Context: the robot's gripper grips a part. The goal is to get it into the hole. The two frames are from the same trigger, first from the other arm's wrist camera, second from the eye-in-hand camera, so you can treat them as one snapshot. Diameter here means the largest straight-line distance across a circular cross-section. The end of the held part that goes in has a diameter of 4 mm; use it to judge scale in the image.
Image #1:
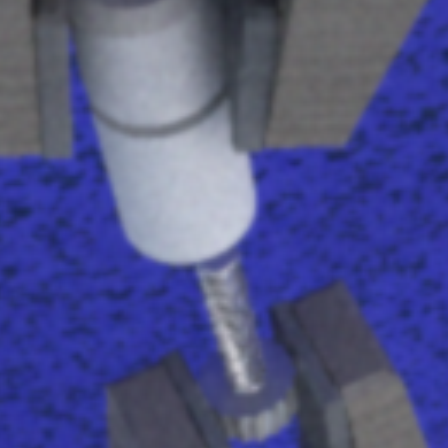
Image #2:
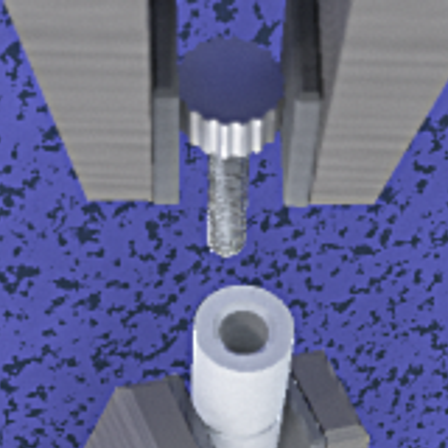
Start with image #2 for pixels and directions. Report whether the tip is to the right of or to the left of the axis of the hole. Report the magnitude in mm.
left, 2.6 mm

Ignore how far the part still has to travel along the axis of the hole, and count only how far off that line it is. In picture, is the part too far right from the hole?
No

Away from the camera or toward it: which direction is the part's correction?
Toward the camera.

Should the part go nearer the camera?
Yes

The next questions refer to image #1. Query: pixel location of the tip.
(216, 254)

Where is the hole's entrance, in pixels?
(188, 208)

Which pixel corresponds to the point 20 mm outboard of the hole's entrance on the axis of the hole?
(221, 360)

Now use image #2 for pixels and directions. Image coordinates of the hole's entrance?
(244, 328)

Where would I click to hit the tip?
(226, 240)

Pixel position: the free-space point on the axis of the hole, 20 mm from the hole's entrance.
(255, 207)

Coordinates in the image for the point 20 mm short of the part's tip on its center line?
(229, 96)

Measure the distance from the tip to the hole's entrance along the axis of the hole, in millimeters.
10.5 mm

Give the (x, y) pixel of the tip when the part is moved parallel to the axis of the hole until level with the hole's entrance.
(222, 301)

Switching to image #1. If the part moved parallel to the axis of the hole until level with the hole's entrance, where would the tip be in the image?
(198, 168)

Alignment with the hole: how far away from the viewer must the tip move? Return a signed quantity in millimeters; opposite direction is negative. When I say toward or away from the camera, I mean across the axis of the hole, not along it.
-3.7

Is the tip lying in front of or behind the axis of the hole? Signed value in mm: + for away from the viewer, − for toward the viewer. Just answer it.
3.7
